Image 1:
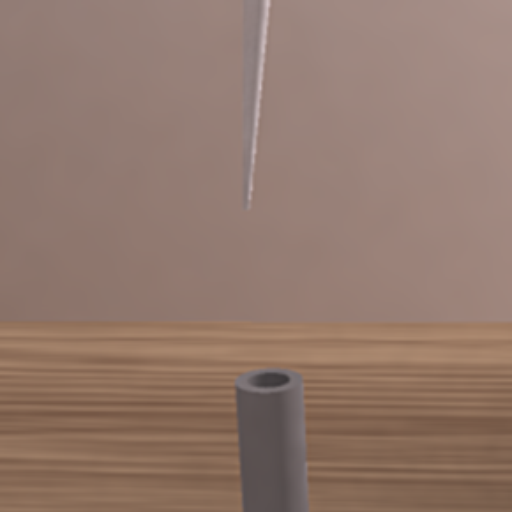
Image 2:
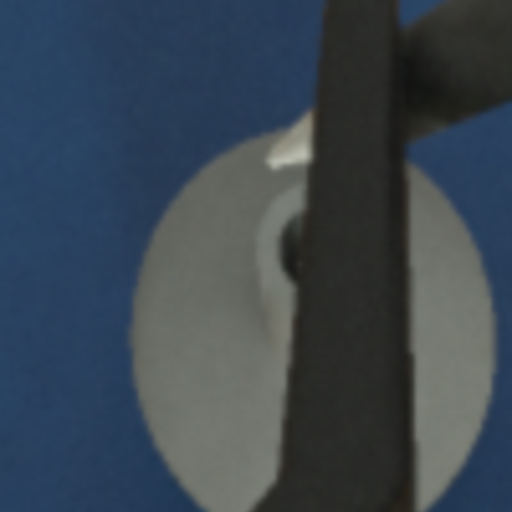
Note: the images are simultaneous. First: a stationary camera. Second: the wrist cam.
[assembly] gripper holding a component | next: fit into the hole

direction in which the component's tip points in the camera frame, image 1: [-0.05, 0.98, 0.22]
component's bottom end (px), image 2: [273, 158]
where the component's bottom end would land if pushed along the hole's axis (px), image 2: [276, 222]
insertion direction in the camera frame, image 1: [0.06, 0.93, 0.37]
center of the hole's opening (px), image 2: [316, 249]

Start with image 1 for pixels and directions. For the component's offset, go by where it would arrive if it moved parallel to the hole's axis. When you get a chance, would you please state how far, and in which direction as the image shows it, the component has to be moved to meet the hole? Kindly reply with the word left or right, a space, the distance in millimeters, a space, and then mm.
right 2.6 mm

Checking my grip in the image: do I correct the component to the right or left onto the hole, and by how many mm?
Right, 2.6 mm
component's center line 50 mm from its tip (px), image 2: [381, 100]
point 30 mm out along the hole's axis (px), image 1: [260, 226]
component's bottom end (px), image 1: [245, 209]
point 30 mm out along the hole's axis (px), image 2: [318, 198]

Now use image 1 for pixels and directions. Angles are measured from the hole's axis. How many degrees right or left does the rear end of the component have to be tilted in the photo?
5.9° left.

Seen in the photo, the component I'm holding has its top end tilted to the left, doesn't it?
No

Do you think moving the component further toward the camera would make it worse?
Yes

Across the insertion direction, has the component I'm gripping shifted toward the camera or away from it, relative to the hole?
It has shifted toward the camera.
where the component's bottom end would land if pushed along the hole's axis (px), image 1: [255, 388]

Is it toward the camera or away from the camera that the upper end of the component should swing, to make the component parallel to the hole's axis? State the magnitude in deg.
toward, 9.3°

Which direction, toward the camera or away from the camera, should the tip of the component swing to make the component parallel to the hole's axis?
away
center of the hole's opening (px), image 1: [268, 380]
